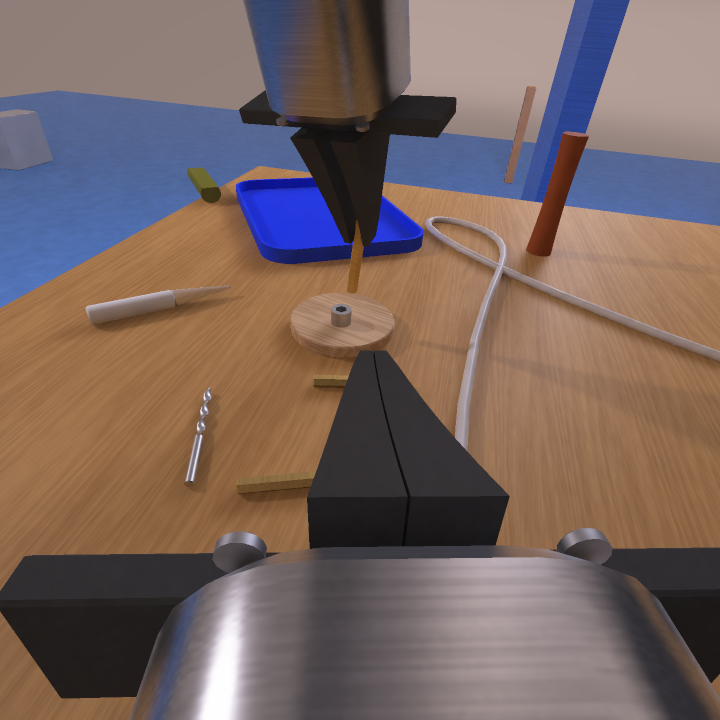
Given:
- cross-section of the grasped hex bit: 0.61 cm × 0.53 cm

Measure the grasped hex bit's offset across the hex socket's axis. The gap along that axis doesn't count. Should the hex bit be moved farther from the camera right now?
No
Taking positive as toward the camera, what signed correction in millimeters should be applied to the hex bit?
+4.6 mm
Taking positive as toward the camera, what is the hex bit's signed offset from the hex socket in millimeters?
-4.6 mm
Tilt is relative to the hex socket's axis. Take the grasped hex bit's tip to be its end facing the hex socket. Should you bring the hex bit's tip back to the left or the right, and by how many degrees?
The right, 4°
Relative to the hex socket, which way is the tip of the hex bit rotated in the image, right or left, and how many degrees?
Left, 4 degrees
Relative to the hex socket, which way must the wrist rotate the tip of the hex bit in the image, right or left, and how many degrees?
Right, 4 degrees
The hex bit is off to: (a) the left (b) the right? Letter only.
b
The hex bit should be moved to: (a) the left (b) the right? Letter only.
a
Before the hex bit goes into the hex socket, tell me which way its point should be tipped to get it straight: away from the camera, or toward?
Toward
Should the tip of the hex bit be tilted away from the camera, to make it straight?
No
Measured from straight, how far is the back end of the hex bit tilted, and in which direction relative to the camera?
3°, toward the camera
